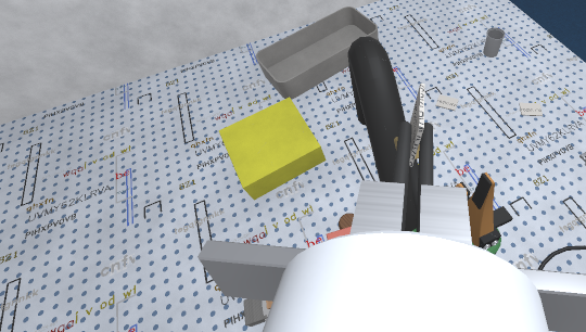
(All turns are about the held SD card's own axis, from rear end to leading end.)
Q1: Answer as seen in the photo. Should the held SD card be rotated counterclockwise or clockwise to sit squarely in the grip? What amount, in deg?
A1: 9° counterclockwise
